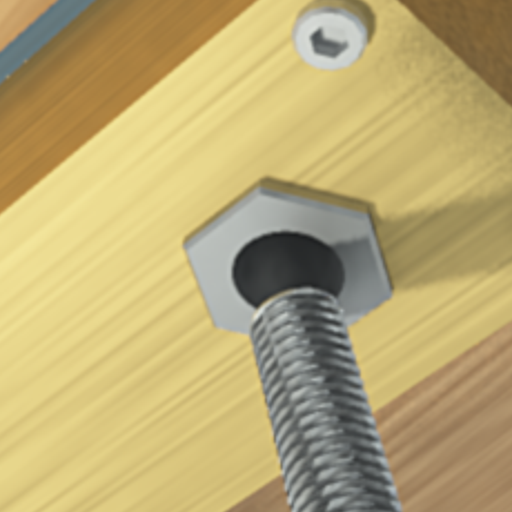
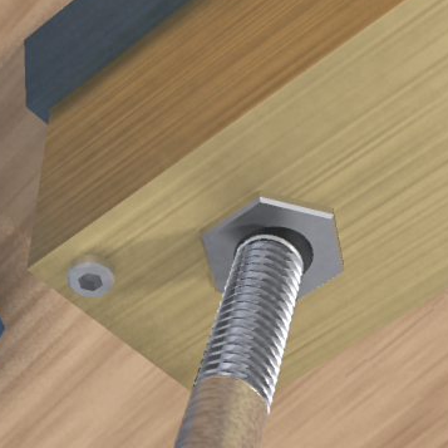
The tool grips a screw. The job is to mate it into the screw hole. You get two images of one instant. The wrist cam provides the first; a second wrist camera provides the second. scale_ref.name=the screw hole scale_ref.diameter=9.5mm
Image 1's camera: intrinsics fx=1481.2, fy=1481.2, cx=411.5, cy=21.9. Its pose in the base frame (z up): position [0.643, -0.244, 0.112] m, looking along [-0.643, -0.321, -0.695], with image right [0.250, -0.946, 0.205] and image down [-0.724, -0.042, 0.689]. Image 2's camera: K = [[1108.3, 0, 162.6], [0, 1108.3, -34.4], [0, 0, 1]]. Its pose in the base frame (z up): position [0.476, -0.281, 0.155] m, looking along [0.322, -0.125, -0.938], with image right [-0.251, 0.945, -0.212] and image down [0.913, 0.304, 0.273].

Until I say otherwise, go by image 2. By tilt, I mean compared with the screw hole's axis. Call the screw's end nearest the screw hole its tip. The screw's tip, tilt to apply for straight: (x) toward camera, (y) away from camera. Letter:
x
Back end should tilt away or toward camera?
away
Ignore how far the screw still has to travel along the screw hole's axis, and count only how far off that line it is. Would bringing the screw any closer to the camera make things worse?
Yes
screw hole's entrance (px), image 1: (288, 275)
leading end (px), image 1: (295, 320)
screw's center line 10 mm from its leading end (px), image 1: (320, 416)
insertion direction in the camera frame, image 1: [0.01, -0.52, 0.86]
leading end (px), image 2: (270, 261)
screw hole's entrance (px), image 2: (273, 256)
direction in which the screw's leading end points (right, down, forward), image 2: [0.26, -0.39, 0.88]
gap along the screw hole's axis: 3 mm
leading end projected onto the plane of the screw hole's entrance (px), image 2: (268, 242)
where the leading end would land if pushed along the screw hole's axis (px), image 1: (297, 295)
